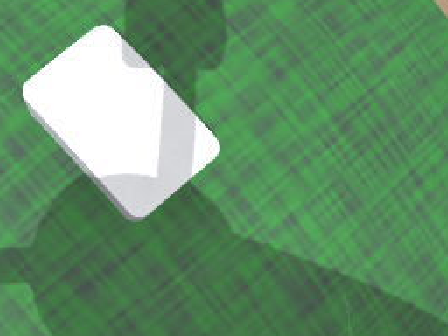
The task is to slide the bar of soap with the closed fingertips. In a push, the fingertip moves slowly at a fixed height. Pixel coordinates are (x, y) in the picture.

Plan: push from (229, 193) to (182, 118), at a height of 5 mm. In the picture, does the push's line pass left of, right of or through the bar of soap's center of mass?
Right of it

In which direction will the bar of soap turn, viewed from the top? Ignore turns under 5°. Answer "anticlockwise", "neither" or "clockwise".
anticlockwise
